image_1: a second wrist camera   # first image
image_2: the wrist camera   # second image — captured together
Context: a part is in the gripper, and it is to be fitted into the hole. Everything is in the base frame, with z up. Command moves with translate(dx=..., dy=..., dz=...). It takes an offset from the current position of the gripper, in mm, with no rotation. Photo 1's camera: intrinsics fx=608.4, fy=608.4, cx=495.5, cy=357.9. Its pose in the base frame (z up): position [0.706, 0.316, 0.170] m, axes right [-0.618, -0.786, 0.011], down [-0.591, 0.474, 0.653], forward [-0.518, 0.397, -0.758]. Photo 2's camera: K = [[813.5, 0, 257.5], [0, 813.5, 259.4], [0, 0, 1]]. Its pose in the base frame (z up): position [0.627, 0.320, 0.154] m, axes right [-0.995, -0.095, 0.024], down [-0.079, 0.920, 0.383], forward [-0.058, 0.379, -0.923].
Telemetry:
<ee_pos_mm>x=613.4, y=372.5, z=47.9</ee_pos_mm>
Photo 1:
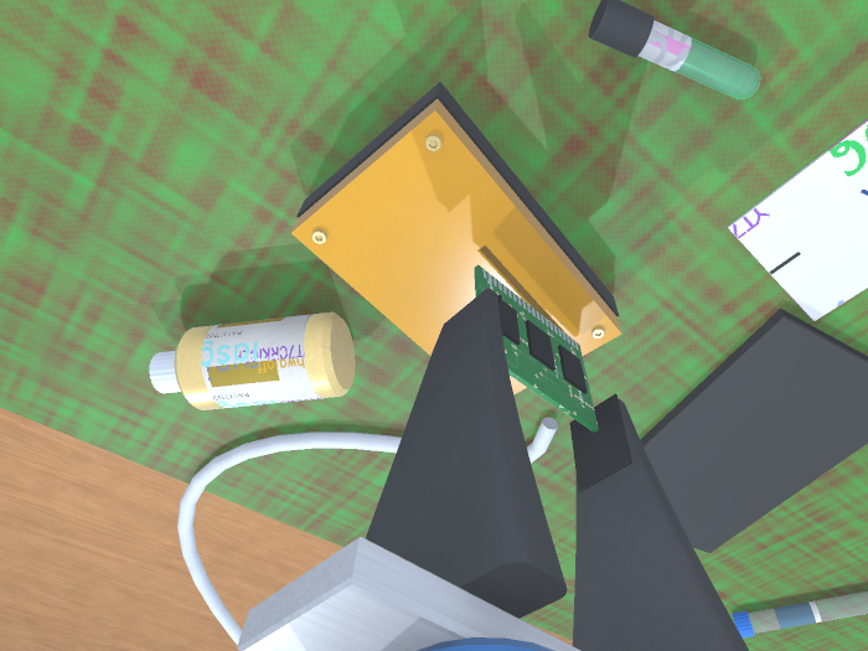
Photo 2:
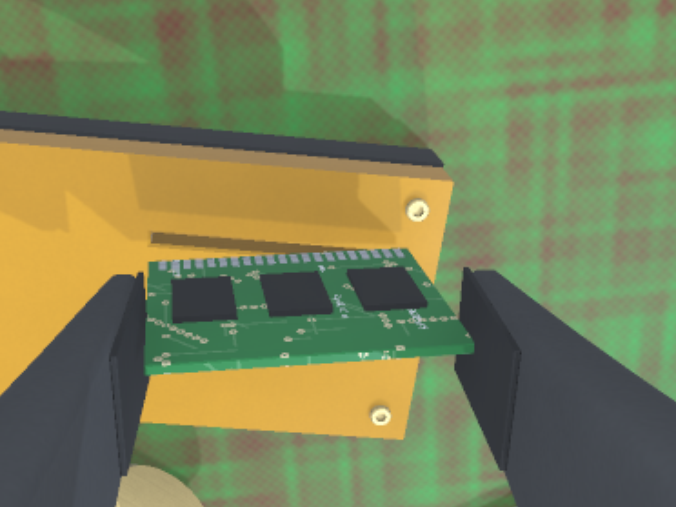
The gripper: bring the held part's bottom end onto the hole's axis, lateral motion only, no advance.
translate(dx=-0.1, dy=0.0, dz=0.0)

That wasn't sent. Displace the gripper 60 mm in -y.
translate(dx=0.0, dy=-60.0, dz=0.0)
